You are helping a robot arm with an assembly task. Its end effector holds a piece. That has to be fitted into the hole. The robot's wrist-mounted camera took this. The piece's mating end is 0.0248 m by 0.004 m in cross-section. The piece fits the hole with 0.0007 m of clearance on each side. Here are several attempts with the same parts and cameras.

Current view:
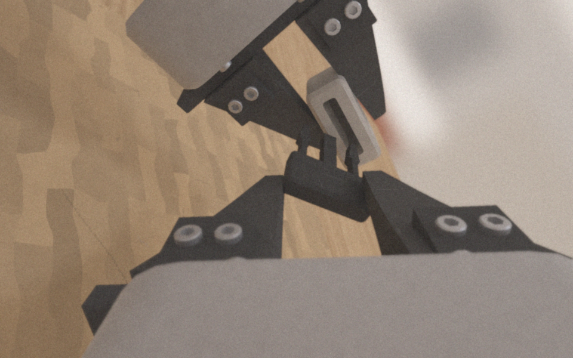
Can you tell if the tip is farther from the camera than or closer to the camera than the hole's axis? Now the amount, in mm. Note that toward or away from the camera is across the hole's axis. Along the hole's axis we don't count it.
farther, 2.3 mm
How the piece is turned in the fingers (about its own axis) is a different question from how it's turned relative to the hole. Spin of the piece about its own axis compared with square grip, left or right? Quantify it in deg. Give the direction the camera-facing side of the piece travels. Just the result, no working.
right, 26.5°
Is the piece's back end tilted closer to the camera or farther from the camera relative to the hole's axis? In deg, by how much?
farther, 5.9°
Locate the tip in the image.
(328, 138)

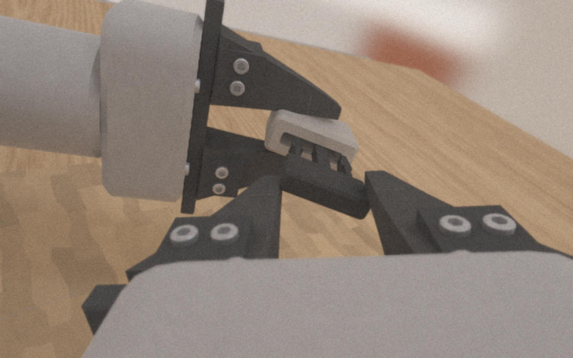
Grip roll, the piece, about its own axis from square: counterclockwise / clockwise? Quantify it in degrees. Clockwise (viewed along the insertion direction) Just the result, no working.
clockwise, 26.2°
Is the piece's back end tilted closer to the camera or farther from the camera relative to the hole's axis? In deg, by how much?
closer, 3.7°
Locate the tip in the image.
(319, 150)

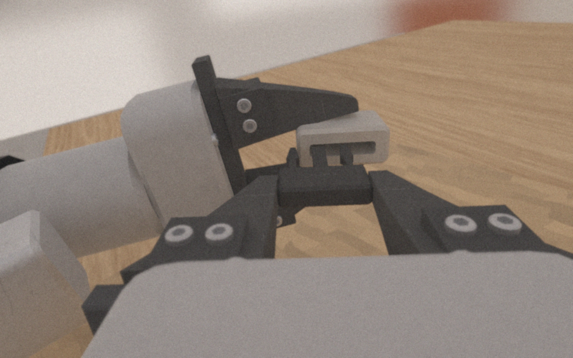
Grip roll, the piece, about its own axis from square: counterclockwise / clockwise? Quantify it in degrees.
0.0°
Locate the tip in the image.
(318, 150)

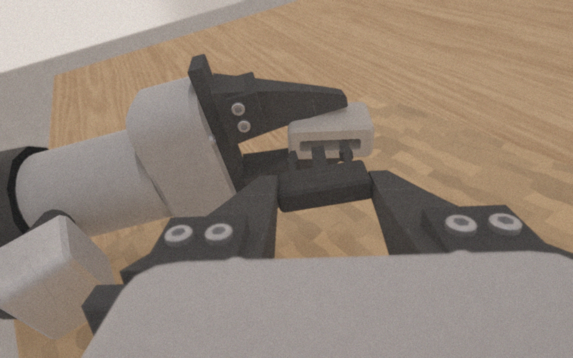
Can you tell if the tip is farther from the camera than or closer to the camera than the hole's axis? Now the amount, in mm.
closer, 5.9 mm
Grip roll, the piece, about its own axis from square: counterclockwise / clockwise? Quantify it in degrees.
counterclockwise, 8.1°
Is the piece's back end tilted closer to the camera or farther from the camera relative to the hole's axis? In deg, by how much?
closer, 10.8°
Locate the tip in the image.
(318, 150)
